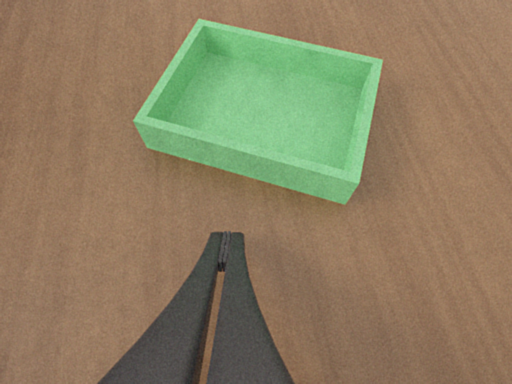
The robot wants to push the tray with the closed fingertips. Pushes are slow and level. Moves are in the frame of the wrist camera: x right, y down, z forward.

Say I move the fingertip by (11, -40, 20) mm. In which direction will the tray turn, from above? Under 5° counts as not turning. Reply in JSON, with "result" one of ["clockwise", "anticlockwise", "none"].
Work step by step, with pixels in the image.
The push goes from (227, 235) to (257, 138).
In the image, it goes mostly up.
The center of mass is at (265, 108). Projected to the push's height, it's at (265, 102).
The push's line passes through the center of mass.
Pushing up, through the center of mass, slides it with almost no turn.
Answer: {"result": "none"}

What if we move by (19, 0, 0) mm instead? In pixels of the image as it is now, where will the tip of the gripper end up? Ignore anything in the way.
(278, 235)

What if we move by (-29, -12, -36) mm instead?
(101, 209)

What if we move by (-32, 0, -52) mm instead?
(45, 272)

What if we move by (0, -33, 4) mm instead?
(228, 148)
